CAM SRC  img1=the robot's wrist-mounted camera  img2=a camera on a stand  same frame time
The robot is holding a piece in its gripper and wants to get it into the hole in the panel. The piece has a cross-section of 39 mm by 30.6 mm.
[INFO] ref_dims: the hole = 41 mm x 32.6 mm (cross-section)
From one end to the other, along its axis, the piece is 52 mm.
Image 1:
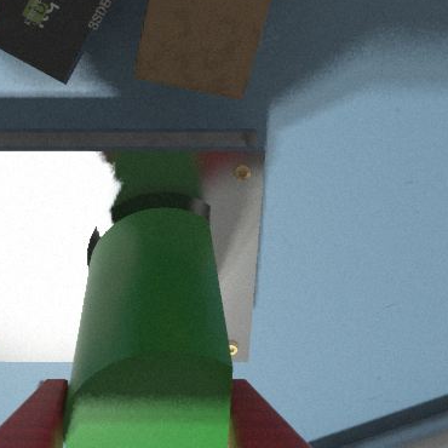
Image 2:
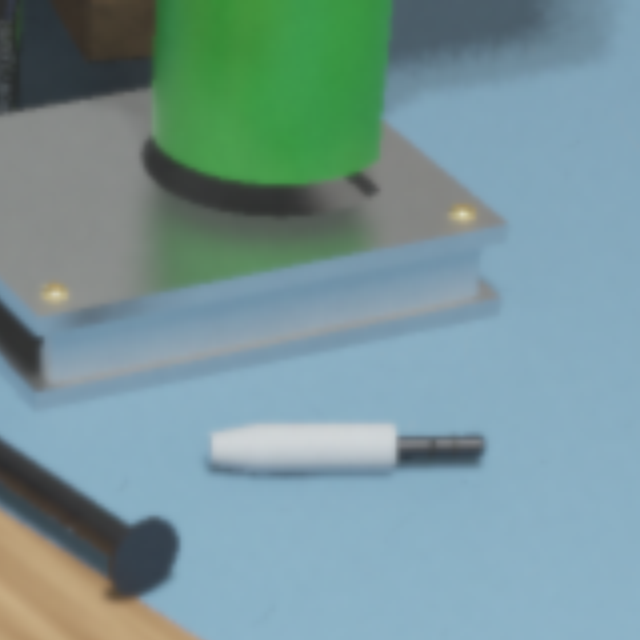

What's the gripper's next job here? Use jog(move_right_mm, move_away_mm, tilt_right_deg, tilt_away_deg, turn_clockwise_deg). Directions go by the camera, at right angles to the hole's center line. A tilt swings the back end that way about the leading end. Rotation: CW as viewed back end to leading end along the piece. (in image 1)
jog(-0.1, -0.6, 0, 0, 0)
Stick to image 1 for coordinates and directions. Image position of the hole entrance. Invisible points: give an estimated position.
x=163, y=260
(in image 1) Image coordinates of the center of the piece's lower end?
x=163, y=273
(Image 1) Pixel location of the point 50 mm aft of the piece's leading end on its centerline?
x=167, y=427
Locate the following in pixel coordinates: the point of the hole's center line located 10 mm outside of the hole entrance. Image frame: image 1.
x=163, y=281
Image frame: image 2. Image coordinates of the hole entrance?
x=266, y=160
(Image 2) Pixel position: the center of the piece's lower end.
x=271, y=130
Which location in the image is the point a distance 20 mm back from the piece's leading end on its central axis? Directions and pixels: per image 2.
x=278, y=13
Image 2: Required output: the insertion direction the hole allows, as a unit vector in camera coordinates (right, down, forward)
[-0.02, 0.79, 0.61]
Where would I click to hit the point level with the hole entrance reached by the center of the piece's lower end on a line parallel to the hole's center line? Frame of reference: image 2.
x=269, y=161
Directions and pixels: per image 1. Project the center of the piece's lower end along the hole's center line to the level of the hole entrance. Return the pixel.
x=163, y=261
